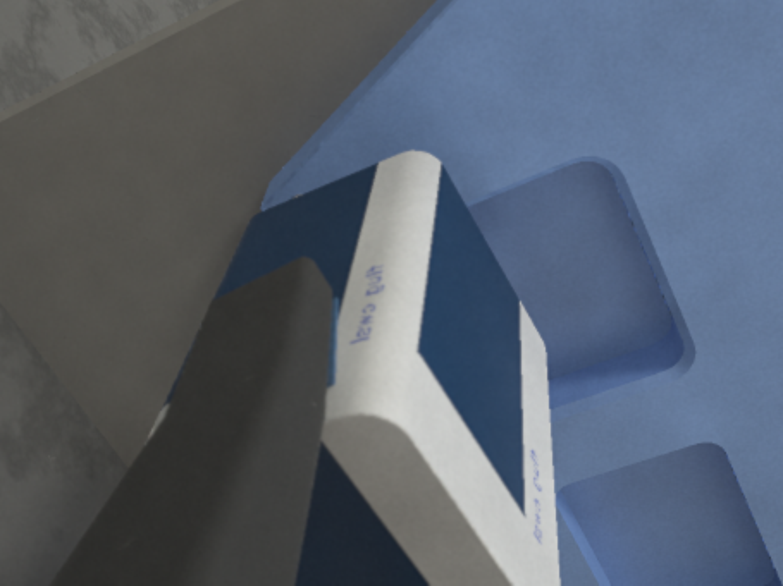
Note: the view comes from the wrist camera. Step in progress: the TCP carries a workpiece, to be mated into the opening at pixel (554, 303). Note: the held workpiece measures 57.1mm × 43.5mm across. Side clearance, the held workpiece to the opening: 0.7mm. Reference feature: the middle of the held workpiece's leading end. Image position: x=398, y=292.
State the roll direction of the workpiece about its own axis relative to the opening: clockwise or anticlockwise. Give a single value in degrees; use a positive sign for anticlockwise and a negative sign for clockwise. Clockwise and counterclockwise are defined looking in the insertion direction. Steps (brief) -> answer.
Across its leading end, its midline runs from x=308, y=324 to x=496, y=258
Matched to the opening, that would run from x=306, y=321 to x=497, y=261
So it's rolled about 2° anticlockwise
=> 2
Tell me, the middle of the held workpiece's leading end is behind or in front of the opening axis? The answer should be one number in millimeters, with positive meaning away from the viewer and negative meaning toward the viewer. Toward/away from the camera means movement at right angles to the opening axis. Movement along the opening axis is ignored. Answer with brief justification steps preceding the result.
Leading end at x=398, y=292, opening at x=554, y=303
Gap along the axis ≈ 15.6 mm
Pushed straight in, it lands at x=399, y=254
Its miss has a component of 64.5 px toward the viewer
Scale that way ≈ 3.86 px/mm
Offset = 64.5 / 3.86 = 16.7 mm
=> -16.7
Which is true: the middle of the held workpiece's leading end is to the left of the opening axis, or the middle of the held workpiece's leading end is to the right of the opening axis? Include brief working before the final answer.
Leading end at x=398, y=292, opening at x=554, y=303
Gap along the axis ≈ 15.6 mm
Pushed straight in, it lands at x=399, y=254
Its miss has a component of 147.7 px to the left
Scale that way ≈ 4.54 px/mm
Offset = 147.7 / 4.54 = 32.5 mm
=> Left
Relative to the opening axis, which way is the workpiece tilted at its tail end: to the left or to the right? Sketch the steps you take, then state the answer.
Leading end at x=398, y=292
50 mm back along its center line: x=363, y=494
If it were straight, that would be at x=391, y=472
The difference has a component of 32.2 px to the left
At about 6.51 px/mm, that's 32.2 / 6.51 = 4.9 mm
Its tail end leans asin(4.9 / 50) = 6° that way, so its leading end points to the right
=> Left
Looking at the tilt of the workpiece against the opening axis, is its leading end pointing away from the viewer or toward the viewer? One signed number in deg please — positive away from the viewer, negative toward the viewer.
-5
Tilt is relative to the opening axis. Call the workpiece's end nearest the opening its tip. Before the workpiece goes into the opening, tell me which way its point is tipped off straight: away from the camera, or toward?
Toward
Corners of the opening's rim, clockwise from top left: x=406, y=235, x=604, y=155, x=694, y=367, x=511, y=428
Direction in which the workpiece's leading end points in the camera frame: [0.15, -0.50, 0.85]
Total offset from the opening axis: 36.5 mm
